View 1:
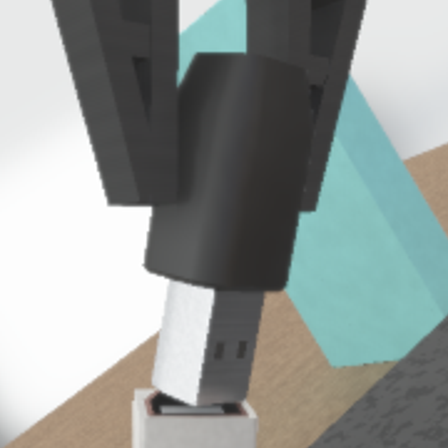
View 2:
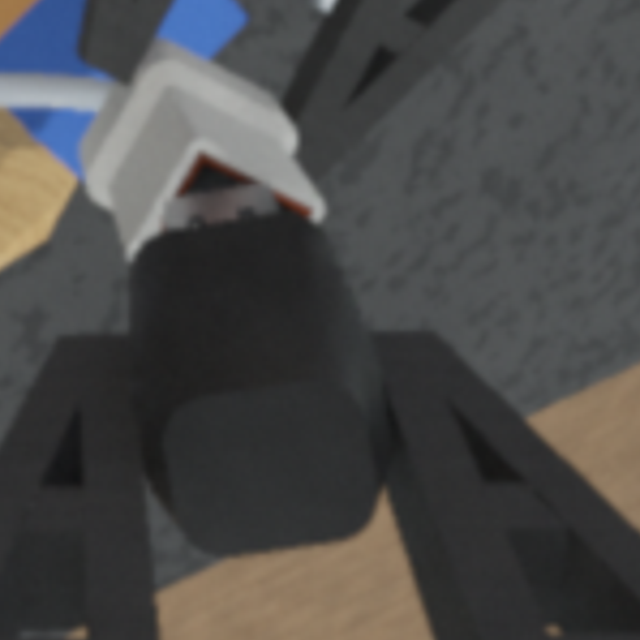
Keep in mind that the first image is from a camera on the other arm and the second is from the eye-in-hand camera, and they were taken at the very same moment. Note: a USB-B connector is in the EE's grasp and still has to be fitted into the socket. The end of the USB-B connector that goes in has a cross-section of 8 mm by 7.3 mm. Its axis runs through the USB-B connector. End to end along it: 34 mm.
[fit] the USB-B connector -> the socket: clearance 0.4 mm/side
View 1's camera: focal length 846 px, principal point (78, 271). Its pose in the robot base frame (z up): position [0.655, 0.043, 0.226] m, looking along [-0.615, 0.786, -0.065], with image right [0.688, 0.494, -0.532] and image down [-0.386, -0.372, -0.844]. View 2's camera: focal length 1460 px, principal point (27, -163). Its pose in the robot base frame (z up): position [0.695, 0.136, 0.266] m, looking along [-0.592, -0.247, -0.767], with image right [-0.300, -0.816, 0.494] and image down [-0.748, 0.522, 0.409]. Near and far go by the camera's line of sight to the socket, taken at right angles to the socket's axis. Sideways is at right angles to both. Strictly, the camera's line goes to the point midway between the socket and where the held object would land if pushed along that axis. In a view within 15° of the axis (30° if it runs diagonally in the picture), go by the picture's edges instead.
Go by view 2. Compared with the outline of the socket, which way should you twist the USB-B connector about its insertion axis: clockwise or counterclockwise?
Twist it clockwise.
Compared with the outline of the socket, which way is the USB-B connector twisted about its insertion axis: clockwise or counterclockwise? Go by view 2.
It's twisted counterclockwise.
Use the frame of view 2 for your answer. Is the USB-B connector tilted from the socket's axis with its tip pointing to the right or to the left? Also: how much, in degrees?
5 deg right
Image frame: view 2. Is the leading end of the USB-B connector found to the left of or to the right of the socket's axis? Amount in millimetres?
0.3 mm left
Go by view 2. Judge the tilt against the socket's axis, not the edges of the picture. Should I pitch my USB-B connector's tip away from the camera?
No.
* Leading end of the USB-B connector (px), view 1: (194, 394)
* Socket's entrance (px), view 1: (192, 402)
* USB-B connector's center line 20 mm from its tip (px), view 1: (226, 203)
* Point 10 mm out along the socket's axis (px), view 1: (194, 308)
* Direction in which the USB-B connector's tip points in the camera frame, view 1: [-0.14, 0.98, 0.13]
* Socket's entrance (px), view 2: (226, 232)
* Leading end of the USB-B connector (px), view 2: (224, 237)
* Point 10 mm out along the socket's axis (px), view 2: (255, 292)
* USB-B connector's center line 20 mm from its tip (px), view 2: (247, 352)
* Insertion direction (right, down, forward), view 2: [-0.06, -0.14, 0.99]
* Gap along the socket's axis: 0.9 mm
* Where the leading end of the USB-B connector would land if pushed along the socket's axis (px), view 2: (222, 233)
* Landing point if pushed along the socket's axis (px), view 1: (194, 402)
